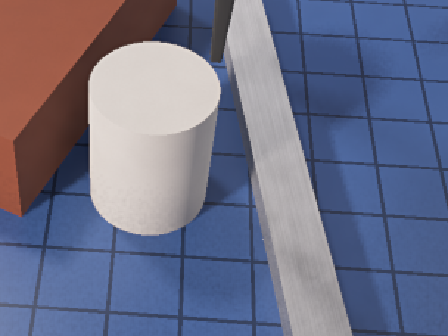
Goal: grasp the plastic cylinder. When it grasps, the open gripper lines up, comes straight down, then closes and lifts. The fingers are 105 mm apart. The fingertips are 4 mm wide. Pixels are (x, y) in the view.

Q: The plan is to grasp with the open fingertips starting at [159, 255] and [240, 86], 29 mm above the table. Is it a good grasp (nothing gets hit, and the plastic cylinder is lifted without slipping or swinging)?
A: No.
